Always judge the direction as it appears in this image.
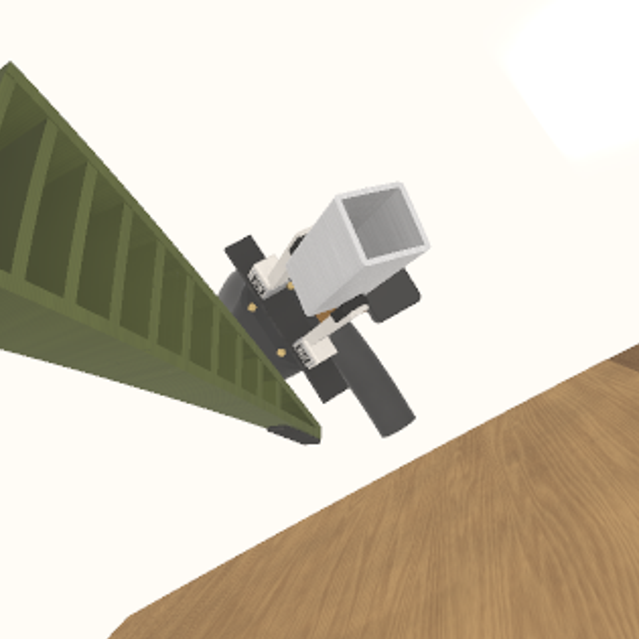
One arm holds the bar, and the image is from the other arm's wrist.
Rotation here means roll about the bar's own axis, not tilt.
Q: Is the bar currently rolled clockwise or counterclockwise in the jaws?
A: Clockwise

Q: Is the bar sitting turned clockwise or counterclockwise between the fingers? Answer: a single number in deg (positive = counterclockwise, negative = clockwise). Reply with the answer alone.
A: -10.7
